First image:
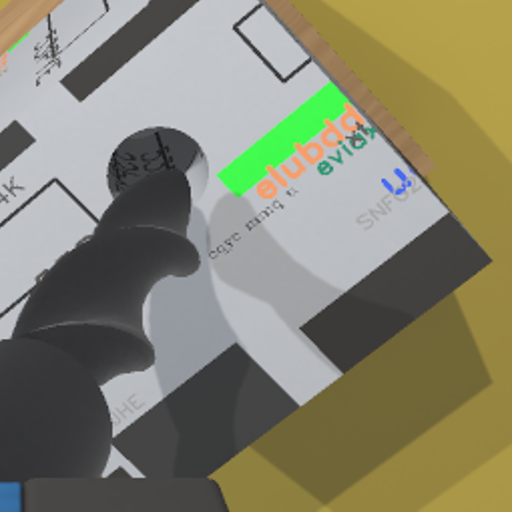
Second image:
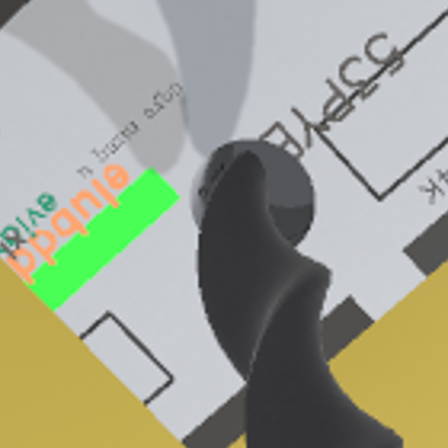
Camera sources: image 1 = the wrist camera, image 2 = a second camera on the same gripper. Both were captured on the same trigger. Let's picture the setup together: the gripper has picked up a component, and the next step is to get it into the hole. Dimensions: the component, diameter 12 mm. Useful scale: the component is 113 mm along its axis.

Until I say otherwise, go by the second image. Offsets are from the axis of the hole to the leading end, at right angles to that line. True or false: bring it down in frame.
True
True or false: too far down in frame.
False
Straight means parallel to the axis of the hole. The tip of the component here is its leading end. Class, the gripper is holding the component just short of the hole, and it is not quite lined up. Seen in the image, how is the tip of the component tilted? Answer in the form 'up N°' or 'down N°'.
up 12.6°
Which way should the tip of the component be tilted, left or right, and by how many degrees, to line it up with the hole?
Right, 16.0 degrees
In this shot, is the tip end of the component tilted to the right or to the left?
It's tilted to the left.
